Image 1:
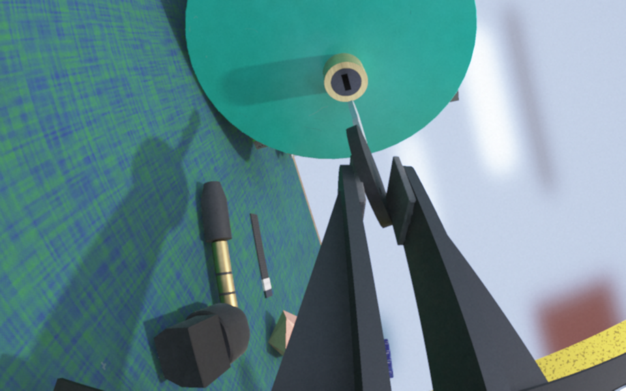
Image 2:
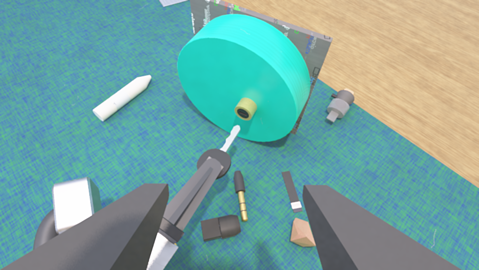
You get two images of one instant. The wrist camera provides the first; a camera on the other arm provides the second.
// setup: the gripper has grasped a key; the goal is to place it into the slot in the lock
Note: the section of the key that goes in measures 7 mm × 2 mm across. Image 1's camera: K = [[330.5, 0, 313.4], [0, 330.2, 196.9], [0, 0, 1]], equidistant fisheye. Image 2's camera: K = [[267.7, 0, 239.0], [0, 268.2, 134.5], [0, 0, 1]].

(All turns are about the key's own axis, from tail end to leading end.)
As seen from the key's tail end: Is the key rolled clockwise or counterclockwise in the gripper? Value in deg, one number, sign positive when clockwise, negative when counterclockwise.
-26.0
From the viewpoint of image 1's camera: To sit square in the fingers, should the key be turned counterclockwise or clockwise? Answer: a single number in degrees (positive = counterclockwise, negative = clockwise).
-26.0
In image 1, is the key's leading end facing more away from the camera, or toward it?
Away
